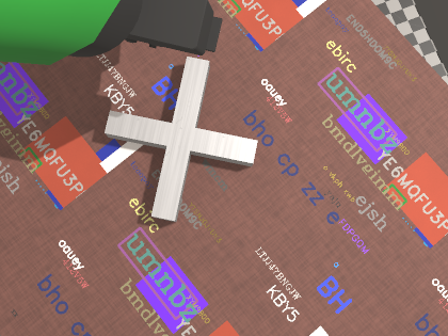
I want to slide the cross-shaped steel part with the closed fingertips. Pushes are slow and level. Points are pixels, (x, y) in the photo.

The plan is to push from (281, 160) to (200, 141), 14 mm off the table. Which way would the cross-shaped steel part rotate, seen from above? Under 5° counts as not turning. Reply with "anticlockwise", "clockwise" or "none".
none
